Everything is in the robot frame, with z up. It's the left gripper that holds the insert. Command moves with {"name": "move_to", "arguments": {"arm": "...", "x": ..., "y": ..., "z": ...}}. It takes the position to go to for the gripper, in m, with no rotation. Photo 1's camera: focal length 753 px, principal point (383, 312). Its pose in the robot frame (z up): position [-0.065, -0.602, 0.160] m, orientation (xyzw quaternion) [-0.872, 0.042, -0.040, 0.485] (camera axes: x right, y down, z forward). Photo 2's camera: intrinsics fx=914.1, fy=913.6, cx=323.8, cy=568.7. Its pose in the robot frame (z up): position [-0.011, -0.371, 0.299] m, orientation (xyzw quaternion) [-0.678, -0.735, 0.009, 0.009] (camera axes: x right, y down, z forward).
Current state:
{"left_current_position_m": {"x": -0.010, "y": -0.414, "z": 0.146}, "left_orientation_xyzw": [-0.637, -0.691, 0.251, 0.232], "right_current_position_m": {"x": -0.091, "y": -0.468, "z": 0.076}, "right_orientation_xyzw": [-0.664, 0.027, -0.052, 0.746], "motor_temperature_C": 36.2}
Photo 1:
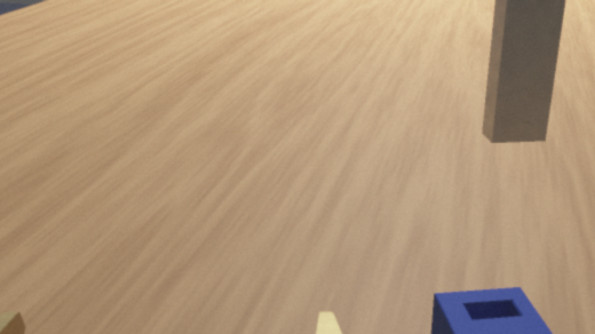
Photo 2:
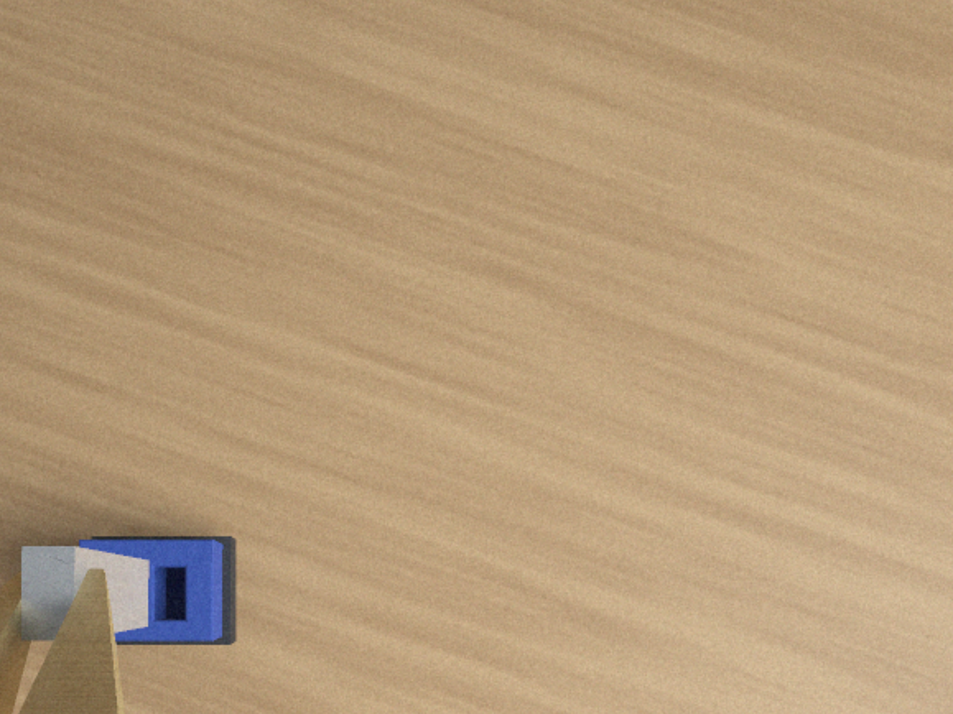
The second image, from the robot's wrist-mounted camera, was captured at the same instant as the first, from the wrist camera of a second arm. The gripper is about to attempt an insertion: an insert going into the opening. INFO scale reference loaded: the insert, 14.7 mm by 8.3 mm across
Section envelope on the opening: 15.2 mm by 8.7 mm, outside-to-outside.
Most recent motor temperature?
36.2 C

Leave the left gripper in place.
{"name": "move_to", "arguments": {"arm": "left", "x": -0.010, "y": -0.414, "z": 0.146}}
